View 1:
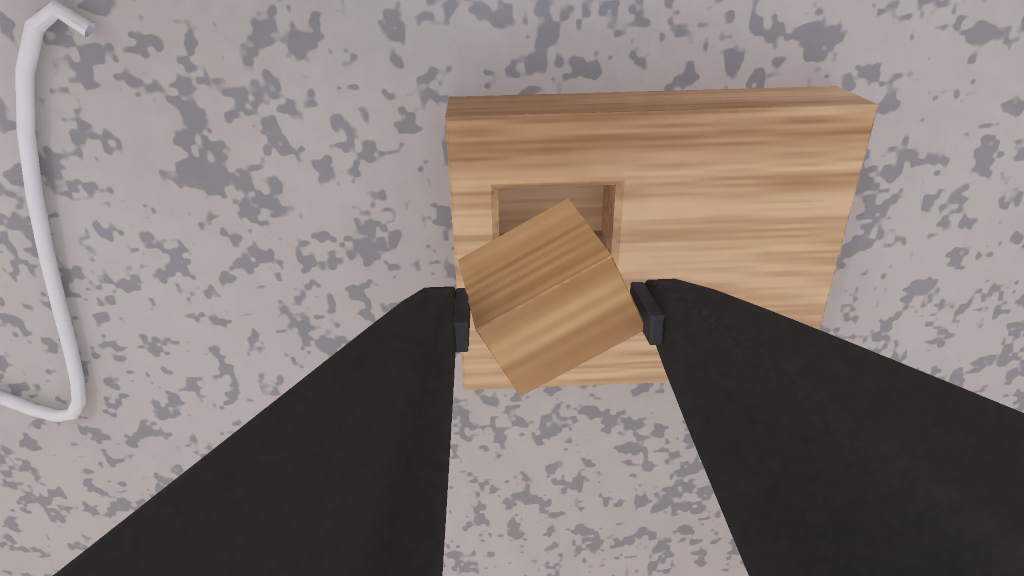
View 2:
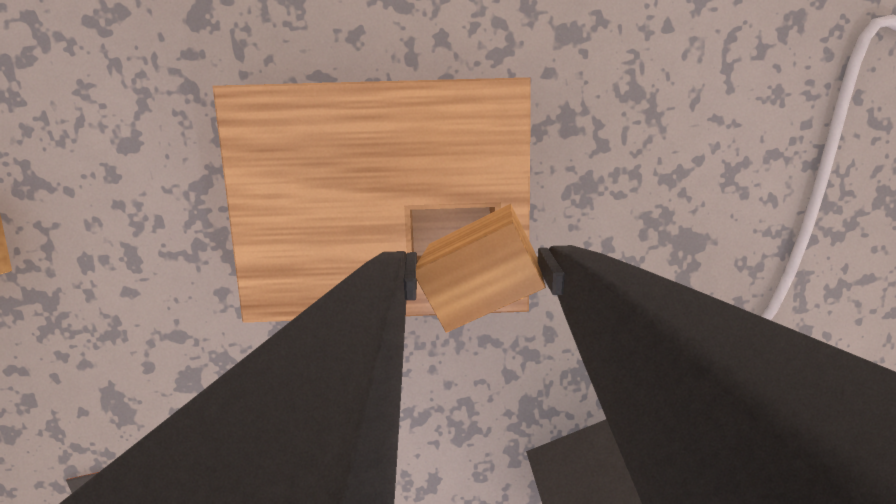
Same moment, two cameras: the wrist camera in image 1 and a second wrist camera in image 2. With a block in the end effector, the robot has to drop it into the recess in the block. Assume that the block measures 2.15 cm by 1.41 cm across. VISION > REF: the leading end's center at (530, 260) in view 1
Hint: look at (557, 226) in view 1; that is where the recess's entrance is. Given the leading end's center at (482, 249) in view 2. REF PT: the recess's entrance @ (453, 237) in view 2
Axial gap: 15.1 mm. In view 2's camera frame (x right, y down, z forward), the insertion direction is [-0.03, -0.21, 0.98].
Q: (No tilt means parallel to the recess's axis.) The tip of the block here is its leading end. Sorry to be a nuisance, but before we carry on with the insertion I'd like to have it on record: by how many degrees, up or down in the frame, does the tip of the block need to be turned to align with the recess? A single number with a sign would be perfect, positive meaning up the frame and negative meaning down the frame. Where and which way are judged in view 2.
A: -2°
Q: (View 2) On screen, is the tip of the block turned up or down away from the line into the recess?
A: up
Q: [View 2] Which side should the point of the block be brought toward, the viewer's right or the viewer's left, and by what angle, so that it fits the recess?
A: The viewer's left, 8°
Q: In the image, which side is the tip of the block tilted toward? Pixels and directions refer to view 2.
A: Right
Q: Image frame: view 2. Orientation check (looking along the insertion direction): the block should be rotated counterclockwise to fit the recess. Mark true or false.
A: False
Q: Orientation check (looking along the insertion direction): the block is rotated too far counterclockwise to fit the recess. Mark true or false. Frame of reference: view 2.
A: True
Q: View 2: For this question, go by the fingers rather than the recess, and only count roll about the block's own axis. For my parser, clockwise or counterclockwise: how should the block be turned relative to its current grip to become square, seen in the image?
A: clockwise
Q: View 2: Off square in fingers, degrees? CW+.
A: -26°
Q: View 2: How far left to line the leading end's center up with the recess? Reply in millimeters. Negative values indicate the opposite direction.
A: +6.3
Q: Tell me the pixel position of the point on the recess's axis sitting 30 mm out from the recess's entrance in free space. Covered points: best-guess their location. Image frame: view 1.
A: (576, 304)
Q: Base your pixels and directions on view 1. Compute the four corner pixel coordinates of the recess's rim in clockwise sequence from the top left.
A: (498, 190), (617, 187), (612, 259), (500, 262)
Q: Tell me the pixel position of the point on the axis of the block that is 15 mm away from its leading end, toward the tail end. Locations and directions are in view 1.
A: (550, 300)
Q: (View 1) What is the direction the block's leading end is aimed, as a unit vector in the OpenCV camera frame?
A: [-0.18, -0.46, 0.87]
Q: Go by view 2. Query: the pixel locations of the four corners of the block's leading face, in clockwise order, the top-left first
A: (429, 243), (510, 203), (537, 256), (456, 293)
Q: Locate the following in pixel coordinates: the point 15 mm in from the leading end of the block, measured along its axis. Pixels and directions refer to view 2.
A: (480, 267)
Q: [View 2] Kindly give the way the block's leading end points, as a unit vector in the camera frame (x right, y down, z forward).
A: [0.11, -0.24, 0.96]
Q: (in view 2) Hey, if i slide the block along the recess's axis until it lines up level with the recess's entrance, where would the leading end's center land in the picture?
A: (476, 238)
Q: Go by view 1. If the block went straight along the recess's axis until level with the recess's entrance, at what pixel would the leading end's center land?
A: (525, 225)
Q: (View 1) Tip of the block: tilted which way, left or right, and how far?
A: 8° to the left
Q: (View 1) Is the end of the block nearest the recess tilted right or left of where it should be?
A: left
